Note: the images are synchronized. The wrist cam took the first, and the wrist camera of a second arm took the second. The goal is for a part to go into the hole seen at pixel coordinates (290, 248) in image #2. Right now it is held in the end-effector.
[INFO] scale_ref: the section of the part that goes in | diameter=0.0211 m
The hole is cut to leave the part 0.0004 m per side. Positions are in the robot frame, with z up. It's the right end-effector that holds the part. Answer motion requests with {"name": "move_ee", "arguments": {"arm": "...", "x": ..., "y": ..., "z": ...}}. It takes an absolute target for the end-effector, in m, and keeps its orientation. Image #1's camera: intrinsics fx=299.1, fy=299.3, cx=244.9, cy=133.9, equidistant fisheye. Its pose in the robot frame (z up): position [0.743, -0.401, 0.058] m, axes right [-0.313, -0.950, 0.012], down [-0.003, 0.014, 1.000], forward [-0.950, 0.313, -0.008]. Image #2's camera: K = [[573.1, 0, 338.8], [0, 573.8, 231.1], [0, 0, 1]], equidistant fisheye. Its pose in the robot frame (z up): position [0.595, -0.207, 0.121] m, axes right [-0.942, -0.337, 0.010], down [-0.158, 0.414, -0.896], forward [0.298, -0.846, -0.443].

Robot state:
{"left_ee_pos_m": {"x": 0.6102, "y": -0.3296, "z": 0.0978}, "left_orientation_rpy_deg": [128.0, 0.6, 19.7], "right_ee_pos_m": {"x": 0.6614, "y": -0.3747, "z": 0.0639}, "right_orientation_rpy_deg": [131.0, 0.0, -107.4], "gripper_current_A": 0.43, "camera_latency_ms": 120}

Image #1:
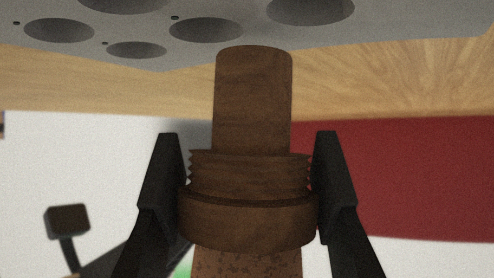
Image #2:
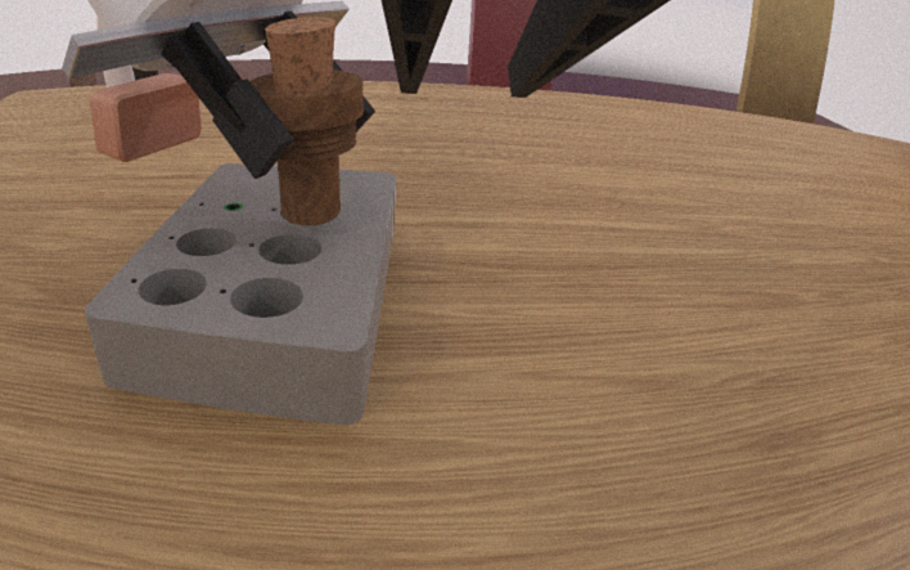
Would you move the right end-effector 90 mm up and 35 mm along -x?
{"name": "move_ee", "arguments": {"arm": "right", "x": 0.6264, "y": -0.3747, "z": 0.1539}}
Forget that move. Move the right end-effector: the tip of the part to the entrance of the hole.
{"name": "move_ee", "arguments": {"arm": "right", "x": 0.6637, "y": -0.3612, "z": 0.0556}}
